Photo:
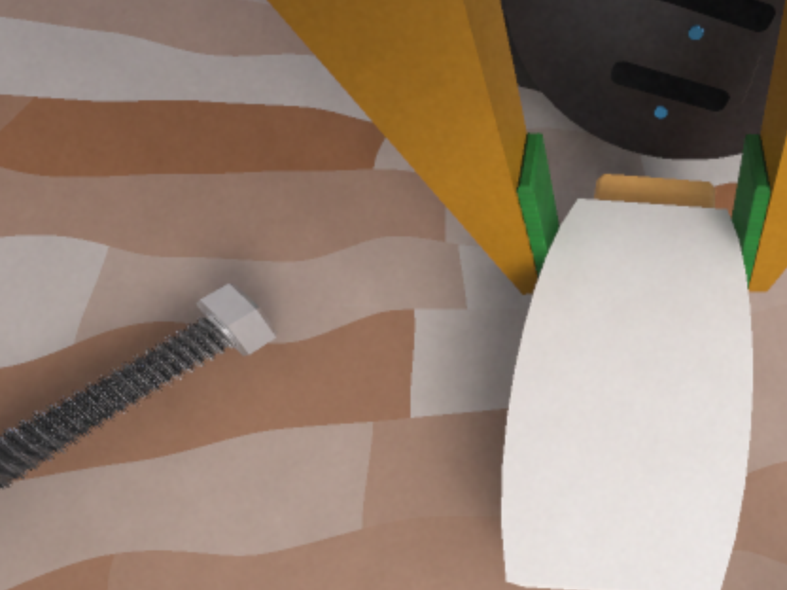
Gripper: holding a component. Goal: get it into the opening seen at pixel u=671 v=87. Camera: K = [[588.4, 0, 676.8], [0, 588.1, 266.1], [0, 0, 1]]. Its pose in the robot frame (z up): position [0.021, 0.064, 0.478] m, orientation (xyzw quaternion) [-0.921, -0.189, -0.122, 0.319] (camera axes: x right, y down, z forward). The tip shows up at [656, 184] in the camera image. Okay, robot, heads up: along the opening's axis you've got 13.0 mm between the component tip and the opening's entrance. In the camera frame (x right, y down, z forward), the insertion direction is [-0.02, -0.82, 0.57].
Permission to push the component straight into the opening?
No. Tilt the component's tail end 5° to the right and 3° nearer to the camera, pivoting on its tip. Twist it 18° clockwise, as seen from its tail end. Shift the component 2 mm to the right and 8 mm nearer to the camera. Then push it straight in.

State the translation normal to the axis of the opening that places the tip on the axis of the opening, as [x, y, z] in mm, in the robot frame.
[-0.2, -0.1, 7.9]

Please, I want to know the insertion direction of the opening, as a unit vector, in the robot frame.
[-0.31, 0.95, 0.00]

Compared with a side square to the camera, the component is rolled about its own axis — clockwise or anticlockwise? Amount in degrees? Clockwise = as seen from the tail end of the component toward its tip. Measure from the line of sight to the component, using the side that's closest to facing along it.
3° anticlockwise

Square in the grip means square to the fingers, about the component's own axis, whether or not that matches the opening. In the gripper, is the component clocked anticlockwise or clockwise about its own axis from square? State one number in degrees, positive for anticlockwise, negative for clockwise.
0

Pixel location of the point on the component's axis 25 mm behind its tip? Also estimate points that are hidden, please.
[641, 336]

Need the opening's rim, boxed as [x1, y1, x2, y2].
[610, 61, 729, 111]

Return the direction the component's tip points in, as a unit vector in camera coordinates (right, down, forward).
[0.06, -0.85, 0.52]

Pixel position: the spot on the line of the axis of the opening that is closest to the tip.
[673, 147]

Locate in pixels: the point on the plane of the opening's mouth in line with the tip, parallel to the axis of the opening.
[656, 125]
